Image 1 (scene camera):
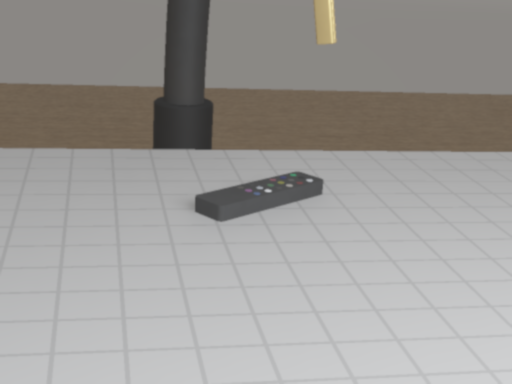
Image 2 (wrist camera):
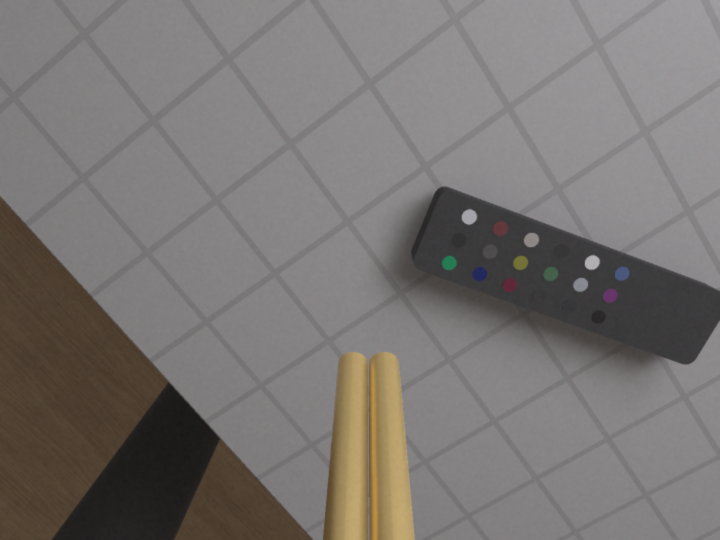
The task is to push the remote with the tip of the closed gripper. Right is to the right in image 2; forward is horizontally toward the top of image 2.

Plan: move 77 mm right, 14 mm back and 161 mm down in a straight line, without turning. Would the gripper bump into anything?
Yes
